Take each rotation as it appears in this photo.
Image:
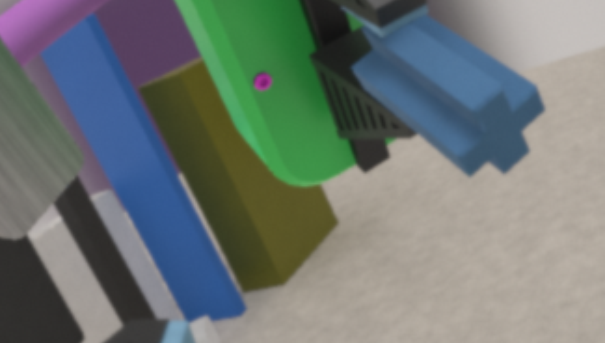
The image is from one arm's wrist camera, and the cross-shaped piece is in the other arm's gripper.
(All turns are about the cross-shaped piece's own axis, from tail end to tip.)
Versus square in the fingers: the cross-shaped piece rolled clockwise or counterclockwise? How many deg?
Counterclockwise, 13 deg
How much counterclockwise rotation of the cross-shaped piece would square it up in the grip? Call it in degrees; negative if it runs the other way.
-13
